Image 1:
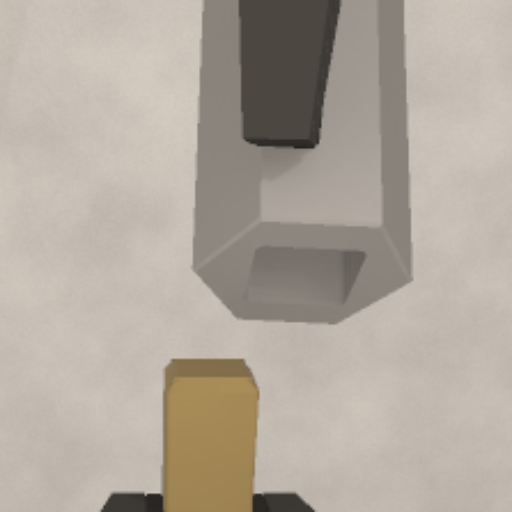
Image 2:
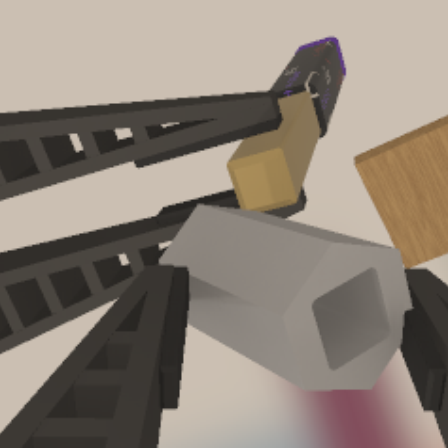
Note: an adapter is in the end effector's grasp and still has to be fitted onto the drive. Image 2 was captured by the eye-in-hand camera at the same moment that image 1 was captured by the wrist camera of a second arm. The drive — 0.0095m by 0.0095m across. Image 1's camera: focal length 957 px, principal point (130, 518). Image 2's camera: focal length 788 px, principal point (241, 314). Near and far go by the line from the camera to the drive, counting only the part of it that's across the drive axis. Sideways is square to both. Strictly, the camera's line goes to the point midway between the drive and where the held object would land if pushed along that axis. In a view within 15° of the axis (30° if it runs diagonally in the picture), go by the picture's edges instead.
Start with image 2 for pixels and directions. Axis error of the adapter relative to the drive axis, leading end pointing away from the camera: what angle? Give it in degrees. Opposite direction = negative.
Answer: 28.9
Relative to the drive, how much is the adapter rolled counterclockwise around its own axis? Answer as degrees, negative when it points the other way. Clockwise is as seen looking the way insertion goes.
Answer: -0.6
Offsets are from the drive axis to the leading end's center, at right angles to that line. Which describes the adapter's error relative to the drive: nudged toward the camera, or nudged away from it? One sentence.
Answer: It's nudged away from the camera.
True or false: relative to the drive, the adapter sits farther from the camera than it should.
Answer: True
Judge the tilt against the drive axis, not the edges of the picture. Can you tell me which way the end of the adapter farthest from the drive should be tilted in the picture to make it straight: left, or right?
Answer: Left
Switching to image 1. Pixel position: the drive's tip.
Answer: (210, 367)
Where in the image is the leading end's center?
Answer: (302, 277)
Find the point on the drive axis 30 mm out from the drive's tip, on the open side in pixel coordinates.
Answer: (221, 52)
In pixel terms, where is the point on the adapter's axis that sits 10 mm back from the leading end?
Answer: (302, 185)
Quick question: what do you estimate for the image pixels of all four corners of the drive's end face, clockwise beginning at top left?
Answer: (171, 357), (243, 357), (251, 378), (174, 378)
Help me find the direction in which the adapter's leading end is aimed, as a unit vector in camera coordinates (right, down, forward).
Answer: [-0.05, 0.96, -0.28]
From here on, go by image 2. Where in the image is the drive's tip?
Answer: (260, 185)
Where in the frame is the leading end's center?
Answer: (218, 264)
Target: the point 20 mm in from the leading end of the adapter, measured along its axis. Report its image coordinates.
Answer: (290, 294)
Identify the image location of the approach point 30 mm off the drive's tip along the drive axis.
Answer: (225, 256)
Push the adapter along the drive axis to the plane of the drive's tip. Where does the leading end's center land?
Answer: (231, 239)
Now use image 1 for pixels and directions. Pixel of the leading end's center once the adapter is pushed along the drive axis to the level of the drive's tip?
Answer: (293, 389)
